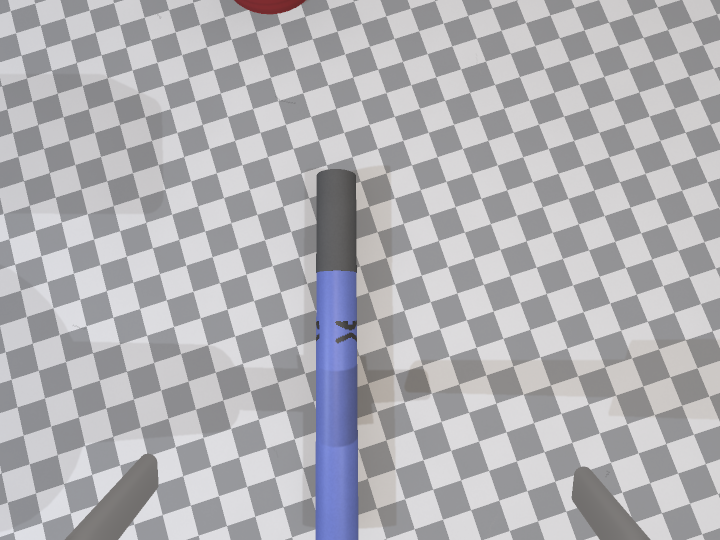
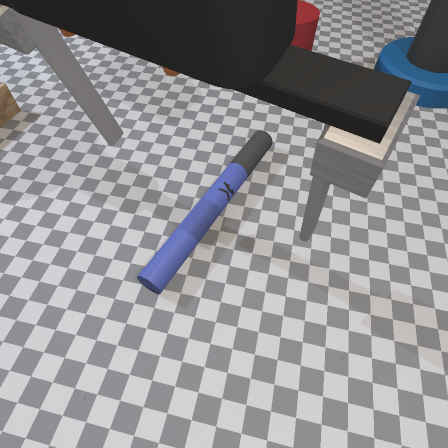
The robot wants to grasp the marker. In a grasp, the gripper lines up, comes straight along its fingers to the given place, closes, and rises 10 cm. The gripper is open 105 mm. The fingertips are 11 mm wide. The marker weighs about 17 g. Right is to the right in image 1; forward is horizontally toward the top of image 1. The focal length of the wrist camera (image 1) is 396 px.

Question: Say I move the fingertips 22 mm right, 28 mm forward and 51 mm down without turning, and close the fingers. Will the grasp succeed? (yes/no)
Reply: yes

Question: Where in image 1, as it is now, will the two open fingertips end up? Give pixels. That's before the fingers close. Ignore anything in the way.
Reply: [286, 345] and [555, 351]

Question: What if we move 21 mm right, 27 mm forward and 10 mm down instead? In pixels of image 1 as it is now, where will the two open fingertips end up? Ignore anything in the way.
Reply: [255, 359] and [621, 368]

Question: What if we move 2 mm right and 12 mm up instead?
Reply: [142, 491] and [610, 506]
